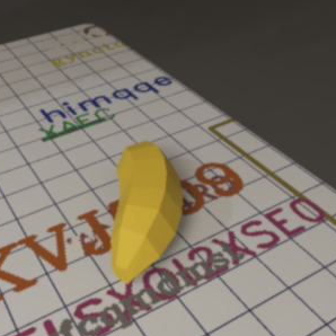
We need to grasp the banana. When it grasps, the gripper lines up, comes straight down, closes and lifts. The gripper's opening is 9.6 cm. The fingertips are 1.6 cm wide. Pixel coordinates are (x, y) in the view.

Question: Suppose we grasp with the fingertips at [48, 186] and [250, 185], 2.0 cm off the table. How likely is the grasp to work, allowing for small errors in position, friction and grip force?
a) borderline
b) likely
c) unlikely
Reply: a
